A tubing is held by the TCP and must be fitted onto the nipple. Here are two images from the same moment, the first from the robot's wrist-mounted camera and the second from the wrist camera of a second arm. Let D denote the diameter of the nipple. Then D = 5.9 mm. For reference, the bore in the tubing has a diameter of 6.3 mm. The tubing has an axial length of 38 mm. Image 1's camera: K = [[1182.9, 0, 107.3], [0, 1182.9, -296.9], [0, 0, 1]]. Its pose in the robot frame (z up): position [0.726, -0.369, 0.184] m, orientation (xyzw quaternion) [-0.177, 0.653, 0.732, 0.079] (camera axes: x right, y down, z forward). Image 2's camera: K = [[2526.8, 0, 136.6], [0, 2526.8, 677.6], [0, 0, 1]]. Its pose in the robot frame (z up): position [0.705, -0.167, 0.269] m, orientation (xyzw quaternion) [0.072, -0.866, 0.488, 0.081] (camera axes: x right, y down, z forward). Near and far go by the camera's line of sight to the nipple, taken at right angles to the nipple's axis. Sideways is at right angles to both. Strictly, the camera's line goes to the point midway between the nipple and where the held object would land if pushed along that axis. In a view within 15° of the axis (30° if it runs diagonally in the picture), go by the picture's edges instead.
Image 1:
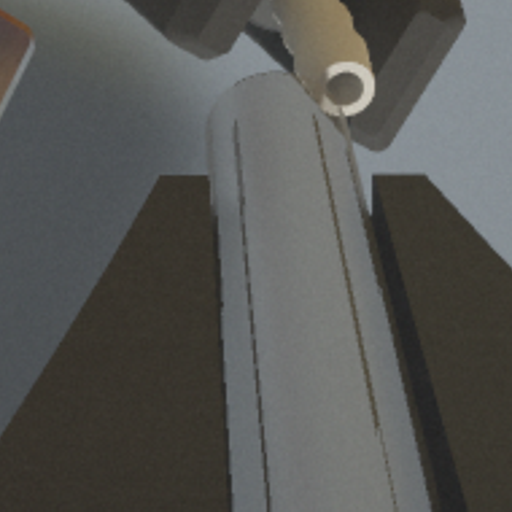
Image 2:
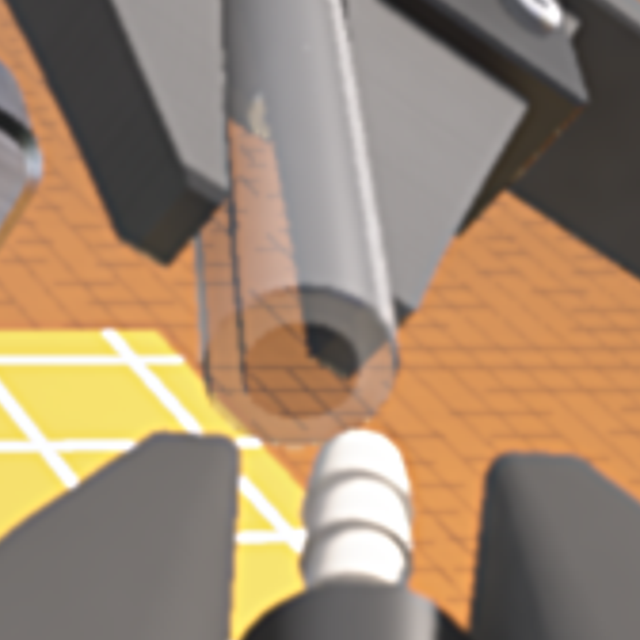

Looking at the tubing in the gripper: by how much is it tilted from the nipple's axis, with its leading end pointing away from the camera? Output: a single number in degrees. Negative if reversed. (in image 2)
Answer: 4

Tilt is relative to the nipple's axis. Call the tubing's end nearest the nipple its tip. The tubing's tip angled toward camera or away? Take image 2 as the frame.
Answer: away

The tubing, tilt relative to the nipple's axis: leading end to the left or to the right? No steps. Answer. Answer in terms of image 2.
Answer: right

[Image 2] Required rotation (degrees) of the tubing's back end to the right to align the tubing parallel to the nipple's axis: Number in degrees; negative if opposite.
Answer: 5

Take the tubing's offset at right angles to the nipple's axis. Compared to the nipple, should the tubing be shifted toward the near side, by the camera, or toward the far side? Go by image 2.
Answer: Toward the far side, 5.0 mm.

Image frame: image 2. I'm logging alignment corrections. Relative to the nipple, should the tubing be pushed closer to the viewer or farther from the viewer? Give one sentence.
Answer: It should be pushed farther from the viewer.
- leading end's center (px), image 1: (275, 132)
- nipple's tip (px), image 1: (344, 89)
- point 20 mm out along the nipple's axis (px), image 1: (434, 285)
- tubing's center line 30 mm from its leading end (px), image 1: (331, 506)
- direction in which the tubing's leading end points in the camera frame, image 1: [0.05, -0.26, 0.96]
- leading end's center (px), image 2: (300, 371)
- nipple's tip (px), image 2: (356, 468)
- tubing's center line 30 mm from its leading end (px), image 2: (268, 86)
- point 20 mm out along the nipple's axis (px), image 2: (358, 281)
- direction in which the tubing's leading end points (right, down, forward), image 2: [0.02, 0.67, -0.74]
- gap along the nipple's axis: 1.5 mm
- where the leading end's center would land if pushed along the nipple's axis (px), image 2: (300, 386)
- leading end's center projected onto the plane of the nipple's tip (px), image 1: (271, 119)

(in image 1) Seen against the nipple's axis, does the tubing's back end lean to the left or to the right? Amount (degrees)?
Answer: left, 6°
